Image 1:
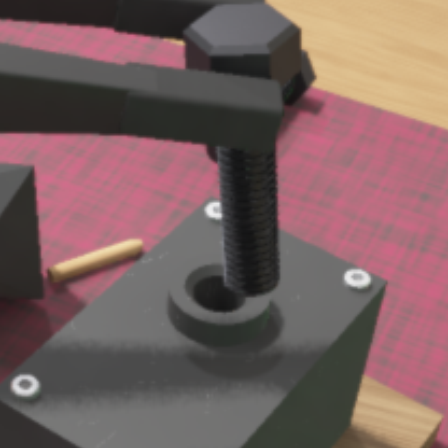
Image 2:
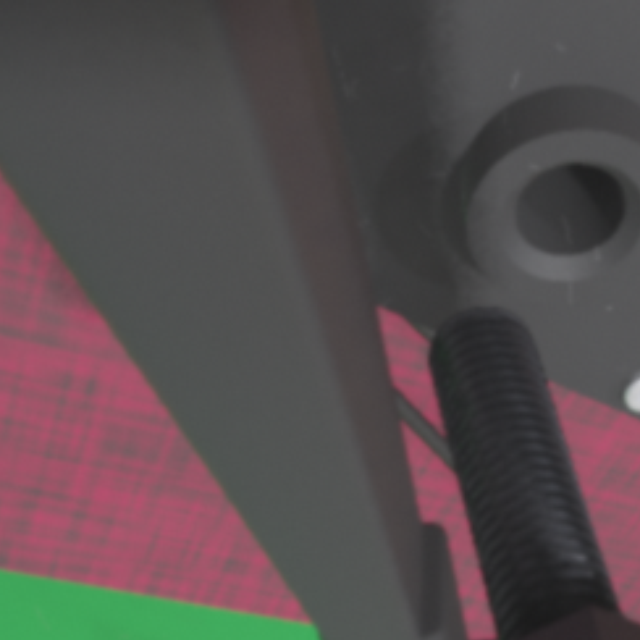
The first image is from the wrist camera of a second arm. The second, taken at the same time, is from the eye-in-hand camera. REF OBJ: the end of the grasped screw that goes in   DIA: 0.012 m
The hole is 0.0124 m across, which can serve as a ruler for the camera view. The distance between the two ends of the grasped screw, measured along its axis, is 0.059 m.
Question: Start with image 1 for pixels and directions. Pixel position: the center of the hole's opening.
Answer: (220, 287)
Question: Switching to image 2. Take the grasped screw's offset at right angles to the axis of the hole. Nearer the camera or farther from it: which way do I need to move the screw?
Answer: Nearer the camera.
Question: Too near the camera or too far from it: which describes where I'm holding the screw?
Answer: Too far from it.
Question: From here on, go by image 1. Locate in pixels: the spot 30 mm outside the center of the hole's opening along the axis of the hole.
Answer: (234, 181)
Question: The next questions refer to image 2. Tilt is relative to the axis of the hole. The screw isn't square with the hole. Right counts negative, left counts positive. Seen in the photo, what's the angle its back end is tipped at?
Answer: -6.3°
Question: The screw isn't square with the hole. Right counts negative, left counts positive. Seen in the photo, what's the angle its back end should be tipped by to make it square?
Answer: 6.3°
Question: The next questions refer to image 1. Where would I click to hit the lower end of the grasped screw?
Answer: (252, 281)
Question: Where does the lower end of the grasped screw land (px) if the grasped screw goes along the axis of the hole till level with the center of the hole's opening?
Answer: (245, 324)
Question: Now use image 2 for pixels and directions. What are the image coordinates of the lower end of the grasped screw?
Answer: (480, 351)
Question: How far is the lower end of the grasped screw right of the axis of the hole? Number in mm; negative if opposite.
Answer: -11.8
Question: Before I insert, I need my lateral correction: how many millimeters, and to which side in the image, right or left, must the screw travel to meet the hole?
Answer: 11.8 mm, right
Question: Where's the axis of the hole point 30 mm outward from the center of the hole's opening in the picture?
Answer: (607, 432)
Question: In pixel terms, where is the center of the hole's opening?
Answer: (572, 223)
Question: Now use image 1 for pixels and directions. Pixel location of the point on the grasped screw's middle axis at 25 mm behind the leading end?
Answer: (248, 180)
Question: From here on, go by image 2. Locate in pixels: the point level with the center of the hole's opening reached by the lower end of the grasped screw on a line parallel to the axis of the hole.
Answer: (470, 267)
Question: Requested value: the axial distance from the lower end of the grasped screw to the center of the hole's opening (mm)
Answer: 12.7
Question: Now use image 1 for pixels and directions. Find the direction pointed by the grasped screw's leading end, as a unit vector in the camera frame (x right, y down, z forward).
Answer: [0.08, 0.75, 0.66]
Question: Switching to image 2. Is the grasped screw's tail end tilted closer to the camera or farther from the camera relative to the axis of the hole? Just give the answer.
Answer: Closer
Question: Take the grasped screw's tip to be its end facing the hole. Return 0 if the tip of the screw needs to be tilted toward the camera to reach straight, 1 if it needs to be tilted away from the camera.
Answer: 0
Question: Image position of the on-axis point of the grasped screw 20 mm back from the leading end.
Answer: (515, 473)
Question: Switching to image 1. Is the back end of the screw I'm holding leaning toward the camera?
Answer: No.
